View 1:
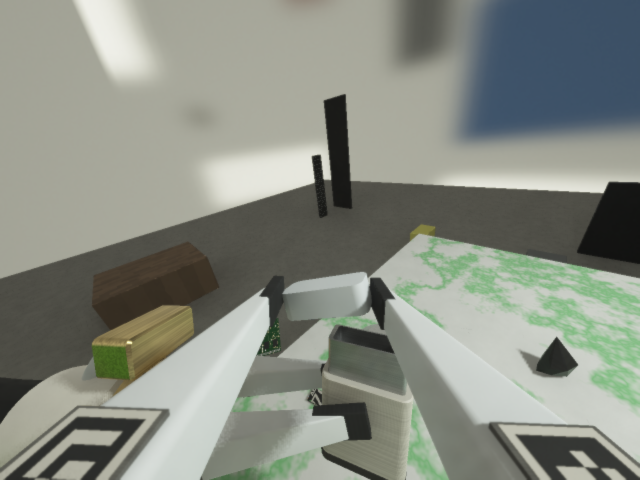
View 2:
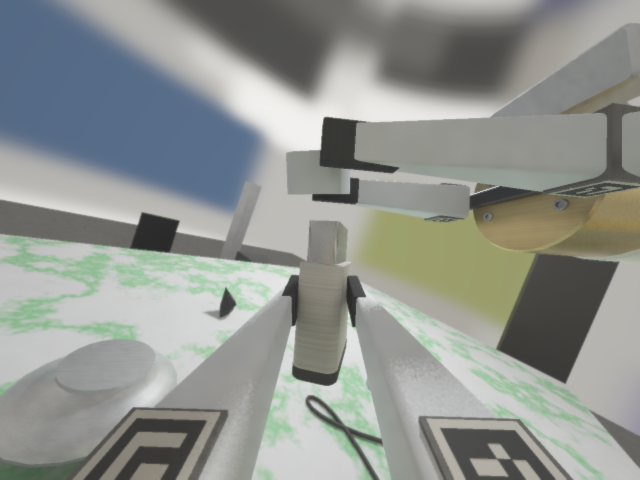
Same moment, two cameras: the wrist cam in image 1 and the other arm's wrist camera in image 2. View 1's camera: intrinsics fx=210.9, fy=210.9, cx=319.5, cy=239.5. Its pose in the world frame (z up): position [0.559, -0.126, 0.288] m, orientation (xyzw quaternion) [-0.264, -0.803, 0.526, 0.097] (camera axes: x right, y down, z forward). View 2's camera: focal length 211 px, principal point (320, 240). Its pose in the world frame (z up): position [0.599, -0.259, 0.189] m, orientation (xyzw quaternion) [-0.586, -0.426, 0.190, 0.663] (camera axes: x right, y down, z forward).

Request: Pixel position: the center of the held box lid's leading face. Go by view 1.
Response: (329, 309)

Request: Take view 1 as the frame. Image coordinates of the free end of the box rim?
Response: (368, 339)

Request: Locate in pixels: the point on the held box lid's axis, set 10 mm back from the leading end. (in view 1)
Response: (325, 291)

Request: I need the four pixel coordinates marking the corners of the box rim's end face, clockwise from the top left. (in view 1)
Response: (335, 323), (408, 339), (409, 358), (327, 338)

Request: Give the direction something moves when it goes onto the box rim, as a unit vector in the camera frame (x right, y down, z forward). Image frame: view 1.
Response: [-0.01, 0.98, 0.17]

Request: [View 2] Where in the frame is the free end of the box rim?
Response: (331, 225)

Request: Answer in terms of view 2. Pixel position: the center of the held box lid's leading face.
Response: (323, 194)

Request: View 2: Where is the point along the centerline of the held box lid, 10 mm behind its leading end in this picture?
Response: (323, 171)

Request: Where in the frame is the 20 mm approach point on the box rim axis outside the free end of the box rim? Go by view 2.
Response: (333, 190)

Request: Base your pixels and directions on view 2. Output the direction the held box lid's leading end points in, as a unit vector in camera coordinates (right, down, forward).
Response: [0.01, 0.98, 0.21]

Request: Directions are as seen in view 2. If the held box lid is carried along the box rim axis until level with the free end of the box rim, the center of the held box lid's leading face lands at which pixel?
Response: (321, 220)

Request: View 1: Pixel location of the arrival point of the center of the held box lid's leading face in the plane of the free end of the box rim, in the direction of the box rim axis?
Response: (329, 329)

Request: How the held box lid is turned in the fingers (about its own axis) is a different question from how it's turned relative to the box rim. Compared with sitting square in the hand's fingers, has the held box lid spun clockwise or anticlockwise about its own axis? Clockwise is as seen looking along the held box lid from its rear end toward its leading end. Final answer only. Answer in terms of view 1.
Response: Clockwise

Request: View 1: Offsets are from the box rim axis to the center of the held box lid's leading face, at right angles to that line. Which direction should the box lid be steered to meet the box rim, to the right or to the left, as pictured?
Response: It should be steered to the right.

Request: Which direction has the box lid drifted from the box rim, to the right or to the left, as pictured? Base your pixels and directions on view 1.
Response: It has drifted to the left.

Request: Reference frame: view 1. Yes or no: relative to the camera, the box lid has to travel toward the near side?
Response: Yes

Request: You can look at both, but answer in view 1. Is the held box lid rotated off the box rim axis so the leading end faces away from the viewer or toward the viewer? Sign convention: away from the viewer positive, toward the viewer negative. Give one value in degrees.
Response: -4

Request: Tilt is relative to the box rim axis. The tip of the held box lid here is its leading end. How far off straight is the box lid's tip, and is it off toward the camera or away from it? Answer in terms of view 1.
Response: 4°, toward the camera
